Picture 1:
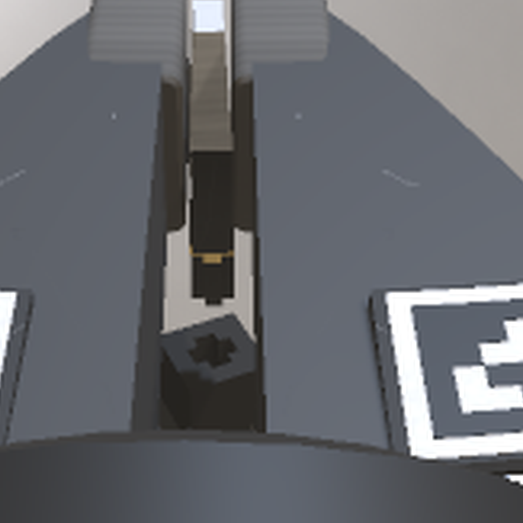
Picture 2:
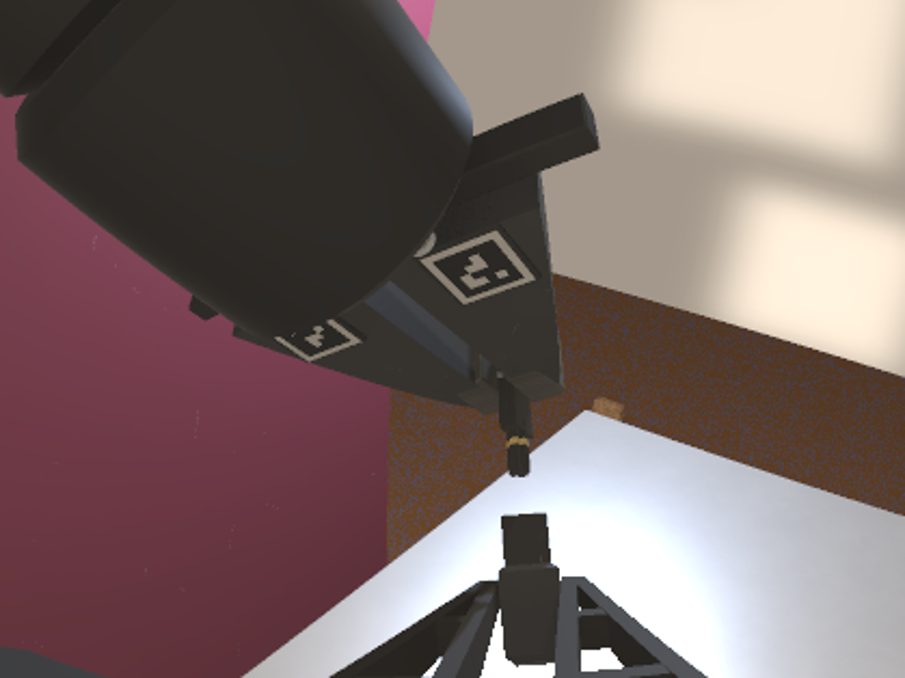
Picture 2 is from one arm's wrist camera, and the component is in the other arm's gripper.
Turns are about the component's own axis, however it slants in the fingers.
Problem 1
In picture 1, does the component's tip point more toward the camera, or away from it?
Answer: away
